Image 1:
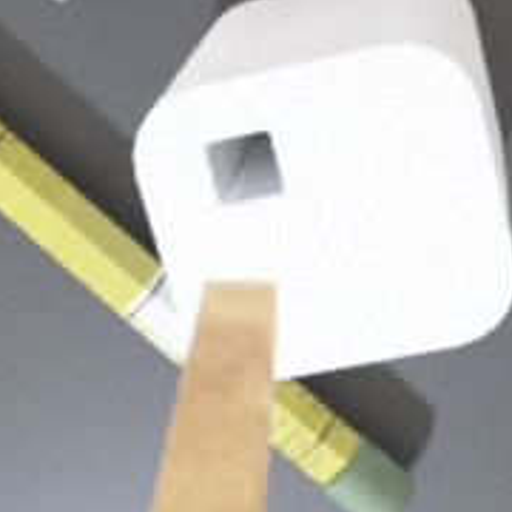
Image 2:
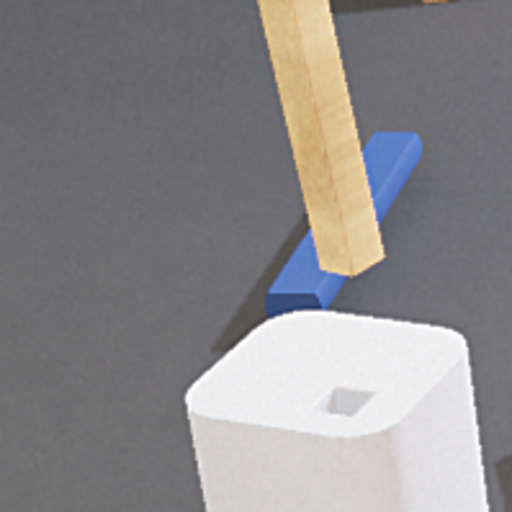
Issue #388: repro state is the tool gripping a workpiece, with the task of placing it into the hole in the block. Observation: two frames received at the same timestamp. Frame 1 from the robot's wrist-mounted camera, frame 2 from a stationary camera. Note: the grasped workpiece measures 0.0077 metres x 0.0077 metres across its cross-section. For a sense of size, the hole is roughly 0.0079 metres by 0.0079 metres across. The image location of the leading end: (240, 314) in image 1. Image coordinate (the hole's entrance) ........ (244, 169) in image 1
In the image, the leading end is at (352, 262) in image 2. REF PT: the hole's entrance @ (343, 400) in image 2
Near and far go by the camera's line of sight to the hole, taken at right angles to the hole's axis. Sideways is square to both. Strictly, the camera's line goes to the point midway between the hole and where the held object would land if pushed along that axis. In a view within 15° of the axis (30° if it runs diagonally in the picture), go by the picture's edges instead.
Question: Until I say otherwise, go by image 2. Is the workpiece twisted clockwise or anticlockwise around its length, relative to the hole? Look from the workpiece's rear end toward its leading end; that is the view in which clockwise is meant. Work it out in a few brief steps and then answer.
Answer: Across its leading end, its midline runs from (335, 272) to (369, 252)
Matched to the hole, that would run from (340, 273) to (364, 252)
So it's rolled about 15° clockwise
=> clockwise
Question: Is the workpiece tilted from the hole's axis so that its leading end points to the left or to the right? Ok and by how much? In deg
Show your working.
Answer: Leading end at (352, 262)
30 mm back along its center line: (313, 92)
If it were straight, that would be at (327, 93)
The difference has a component of 13.0 px to the left
At about 6.45 px/mm, that's 13.0 / 6.45 = 2.0 mm
Its rear end leans asin(2.0 / 30) = 4° that way, so its leading end points to the right
=> 4 degrees right
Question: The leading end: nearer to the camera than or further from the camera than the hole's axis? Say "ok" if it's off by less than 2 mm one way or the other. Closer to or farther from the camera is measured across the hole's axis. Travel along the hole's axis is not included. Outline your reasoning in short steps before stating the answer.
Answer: Image 2: leading end at (352, 262), hole at (343, 400)
Image 1: leading end at (240, 314), hole at (244, 169)
Let g be the gap along the axis, d the offset away from image 2's camera, and s the offset to the right in image 2
s ≈ 4.8 mm
In image 2 it looks 21.8 mm out along the axis: 0.87 g + 0.49 d = 21.8
In image 1 it looks 5.5 mm across the axis (right is positive): 0.95 d - 0.32 s = 5.5
Solving: g = 20.9 mm, d = 7.4 mm
=> further
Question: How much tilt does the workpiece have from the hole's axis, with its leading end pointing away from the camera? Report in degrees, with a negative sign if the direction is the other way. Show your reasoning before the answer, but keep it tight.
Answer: If it were straight, the workpiece would be seen about 64° from end-on
It's seen about 66° from end-on
Its rear end leans 66 - 64 = 2° further from the camera, so its leading end points nearer to the camera
=> -2
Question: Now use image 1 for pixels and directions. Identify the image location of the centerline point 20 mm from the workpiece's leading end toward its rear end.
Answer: (226, 402)
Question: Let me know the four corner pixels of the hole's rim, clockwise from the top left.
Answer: (202, 143), (269, 128), (287, 194), (220, 208)
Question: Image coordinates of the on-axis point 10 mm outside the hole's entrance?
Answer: (231, 198)
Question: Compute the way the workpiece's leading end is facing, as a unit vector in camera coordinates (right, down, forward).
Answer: [0.02, -0.36, 0.93]
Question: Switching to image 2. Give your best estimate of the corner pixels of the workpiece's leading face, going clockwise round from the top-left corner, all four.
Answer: (319, 269), (352, 249), (385, 256), (352, 276)
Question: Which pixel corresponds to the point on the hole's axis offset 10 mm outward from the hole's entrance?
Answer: (335, 347)
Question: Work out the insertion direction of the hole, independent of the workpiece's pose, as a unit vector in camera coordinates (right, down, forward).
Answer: [0.06, 0.90, 0.42]
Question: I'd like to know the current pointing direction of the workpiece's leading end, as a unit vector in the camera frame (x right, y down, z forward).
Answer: [0.13, 0.91, 0.39]
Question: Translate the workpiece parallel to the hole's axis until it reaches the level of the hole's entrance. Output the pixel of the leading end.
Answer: (369, 374)
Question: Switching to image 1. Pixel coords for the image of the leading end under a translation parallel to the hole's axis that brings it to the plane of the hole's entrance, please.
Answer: (265, 240)
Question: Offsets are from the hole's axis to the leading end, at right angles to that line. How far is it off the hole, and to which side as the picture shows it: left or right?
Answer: 5.1 mm to the right
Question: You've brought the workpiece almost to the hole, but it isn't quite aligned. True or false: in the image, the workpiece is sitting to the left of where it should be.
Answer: False
